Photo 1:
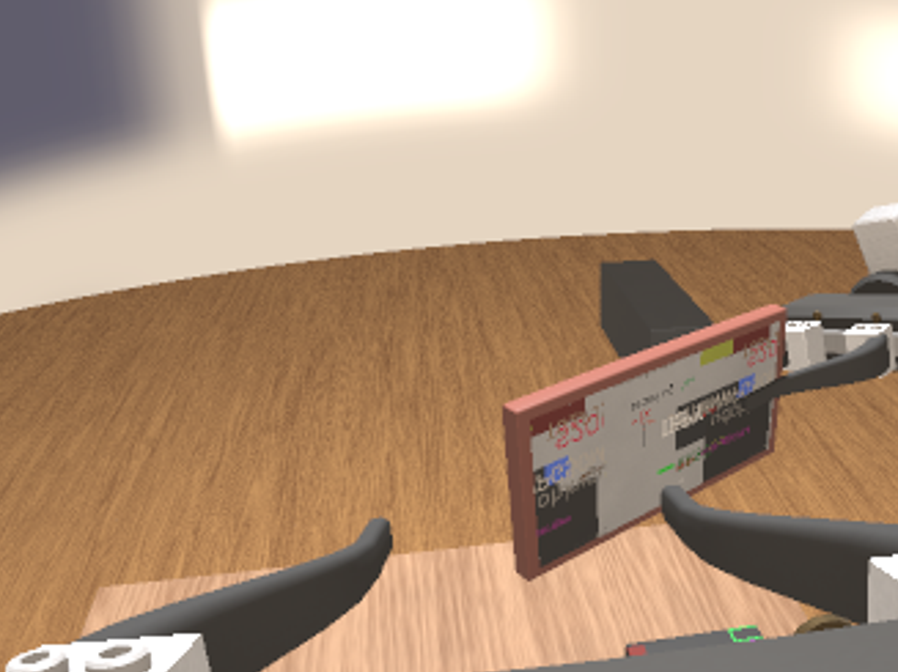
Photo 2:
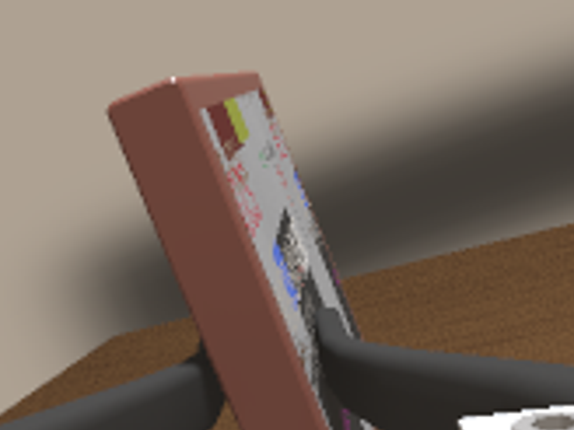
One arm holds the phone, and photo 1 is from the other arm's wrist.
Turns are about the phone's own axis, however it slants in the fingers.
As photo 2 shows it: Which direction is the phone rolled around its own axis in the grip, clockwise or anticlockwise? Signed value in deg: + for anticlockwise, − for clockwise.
15.6
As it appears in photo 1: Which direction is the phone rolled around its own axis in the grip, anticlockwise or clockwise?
clockwise
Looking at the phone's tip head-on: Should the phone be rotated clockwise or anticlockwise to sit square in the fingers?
anticlockwise
